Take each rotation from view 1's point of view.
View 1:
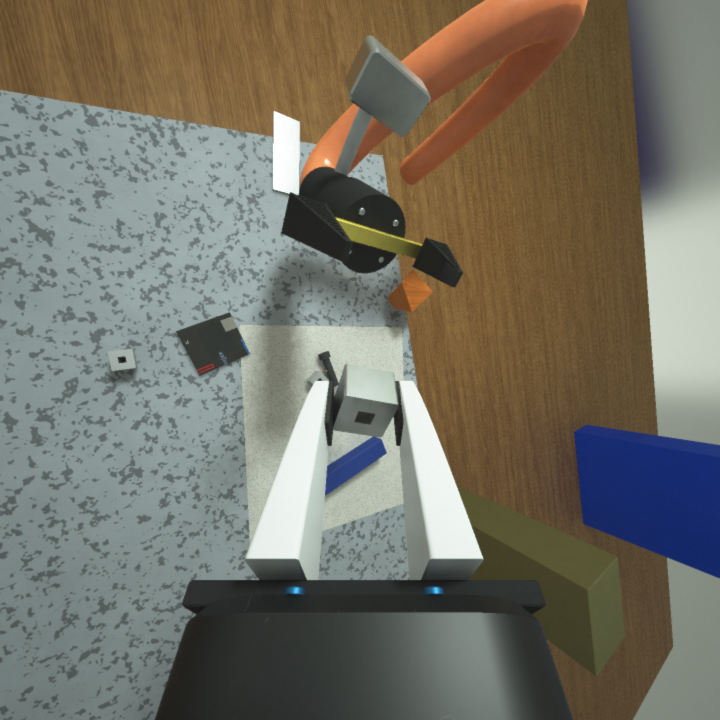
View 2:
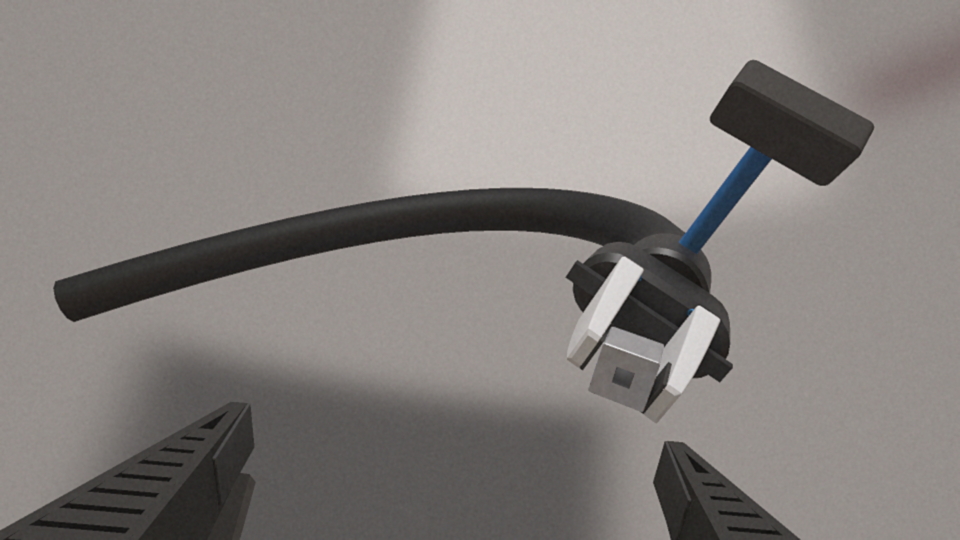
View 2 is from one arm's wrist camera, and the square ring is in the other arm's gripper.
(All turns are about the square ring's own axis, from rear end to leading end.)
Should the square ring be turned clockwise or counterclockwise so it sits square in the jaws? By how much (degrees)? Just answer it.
counterclockwise, 16°
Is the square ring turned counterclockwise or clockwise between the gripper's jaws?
clockwise
